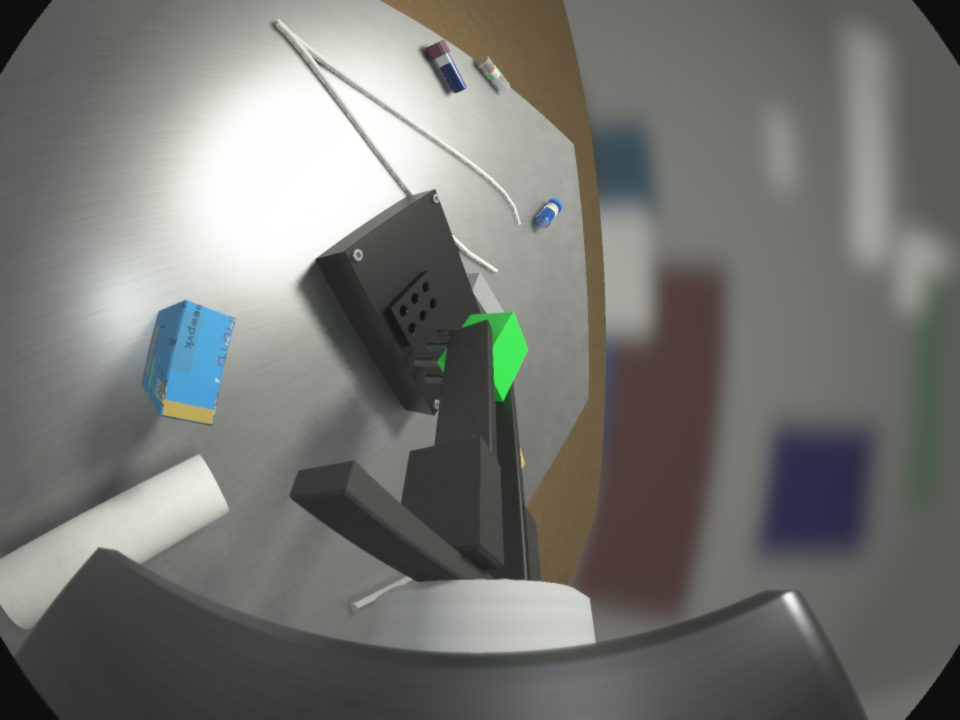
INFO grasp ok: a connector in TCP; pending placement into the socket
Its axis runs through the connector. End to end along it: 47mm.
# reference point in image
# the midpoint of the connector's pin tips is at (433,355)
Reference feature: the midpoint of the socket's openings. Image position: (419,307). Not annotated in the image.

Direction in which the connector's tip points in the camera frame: [-0.84, 0.00, 0.54]
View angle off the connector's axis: 49°
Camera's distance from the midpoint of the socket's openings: 20.1 cm
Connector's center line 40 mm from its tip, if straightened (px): (497,360)
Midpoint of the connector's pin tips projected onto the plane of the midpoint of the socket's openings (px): (417,354)

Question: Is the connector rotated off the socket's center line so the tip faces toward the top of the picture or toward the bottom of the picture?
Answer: Down

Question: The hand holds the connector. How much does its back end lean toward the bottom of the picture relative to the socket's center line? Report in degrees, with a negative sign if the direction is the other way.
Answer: -4

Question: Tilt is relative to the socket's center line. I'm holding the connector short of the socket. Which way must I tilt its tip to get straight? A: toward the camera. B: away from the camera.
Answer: A

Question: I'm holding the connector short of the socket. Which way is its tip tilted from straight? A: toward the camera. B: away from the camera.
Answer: B
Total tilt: 5°
